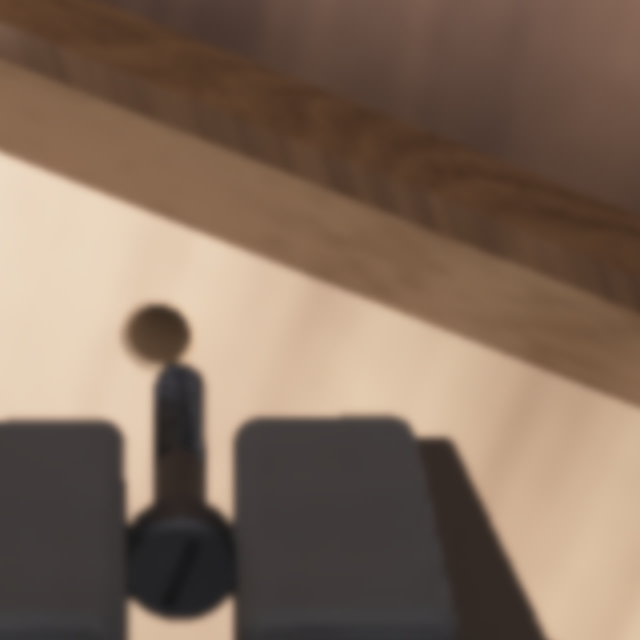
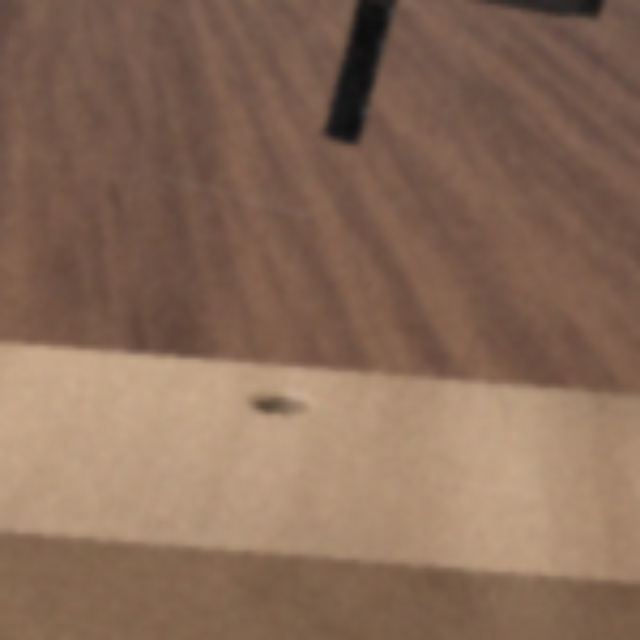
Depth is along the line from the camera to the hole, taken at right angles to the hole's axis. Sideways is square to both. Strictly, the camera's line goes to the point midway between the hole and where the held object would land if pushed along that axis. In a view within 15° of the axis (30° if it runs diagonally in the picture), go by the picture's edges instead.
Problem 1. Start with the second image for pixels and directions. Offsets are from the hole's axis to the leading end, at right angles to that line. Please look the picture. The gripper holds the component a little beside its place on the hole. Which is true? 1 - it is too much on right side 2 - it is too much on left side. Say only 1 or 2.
1
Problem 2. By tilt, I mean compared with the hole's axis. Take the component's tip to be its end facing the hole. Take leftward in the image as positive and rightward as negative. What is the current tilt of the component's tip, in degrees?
10°
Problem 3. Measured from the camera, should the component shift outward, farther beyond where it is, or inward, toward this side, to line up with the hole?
Inward
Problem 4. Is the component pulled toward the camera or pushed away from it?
pushed
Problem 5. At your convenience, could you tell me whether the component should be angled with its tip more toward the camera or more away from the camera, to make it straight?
Toward
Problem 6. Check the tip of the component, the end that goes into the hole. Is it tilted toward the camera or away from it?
Away from it
